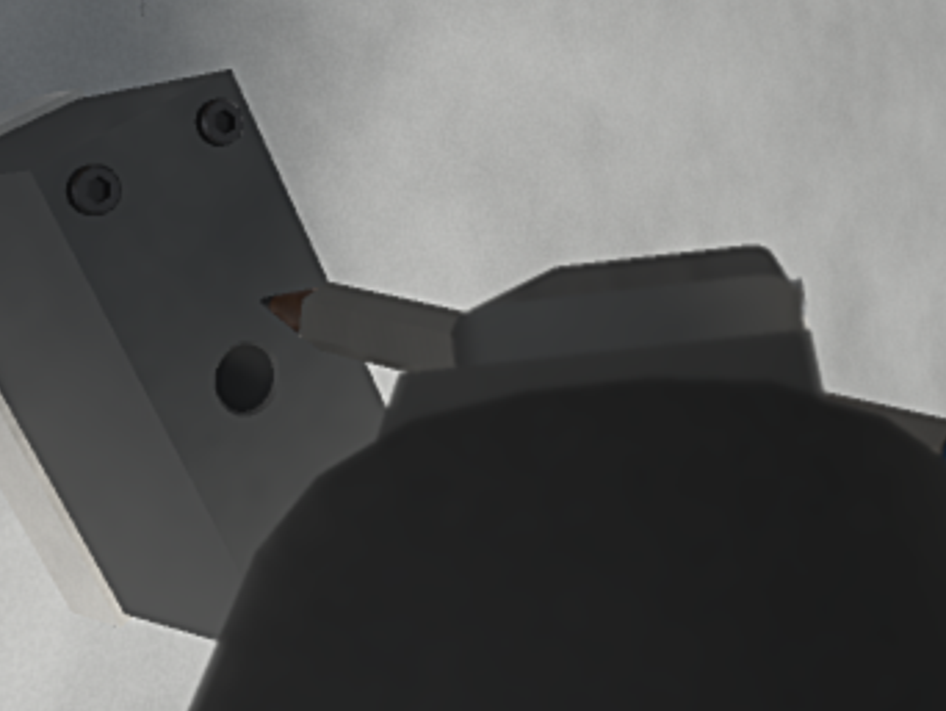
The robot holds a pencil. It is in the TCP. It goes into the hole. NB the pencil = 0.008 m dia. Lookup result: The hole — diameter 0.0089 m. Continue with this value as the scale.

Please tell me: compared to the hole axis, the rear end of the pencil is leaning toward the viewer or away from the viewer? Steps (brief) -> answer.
If it were straight, the pencil would be seen about 34° from end-on
It's seen about 43° from end-on
Its rear end leans 43 - 34 = 9° away from the viewer, so its leading end points toward the viewer
=> Away

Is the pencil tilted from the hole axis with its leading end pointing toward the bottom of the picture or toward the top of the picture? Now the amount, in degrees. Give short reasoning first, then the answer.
Leading end at (263, 300)
20 mm back along its center line: (385, 330)
If it were straight, that would be at (370, 301)
The difference has a component of 28.7 px toward the bottom of the picture
At about 9.17 px/mm, that's 28.7 / 9.17 = 3.1 mm
Its rear end leans asin(3.1 / 20) = 9° that way, so its leading end points toward the top of the picture
=> Up, 9°

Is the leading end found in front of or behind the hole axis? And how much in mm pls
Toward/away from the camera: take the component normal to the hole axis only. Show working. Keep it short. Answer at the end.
Leading end at (263, 300), hole at (248, 378)
Gap along the axis ≈ 18.7 mm
Pushed straight in, it lands at (177, 300)
Its miss has a component of 76.9 px toward the viewer
Scale that way ≈ 6.8 px/mm
Offset = 76.9 / 6.8 = 11.3 mm
=> In front, 11.3 mm
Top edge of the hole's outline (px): (250, 344)
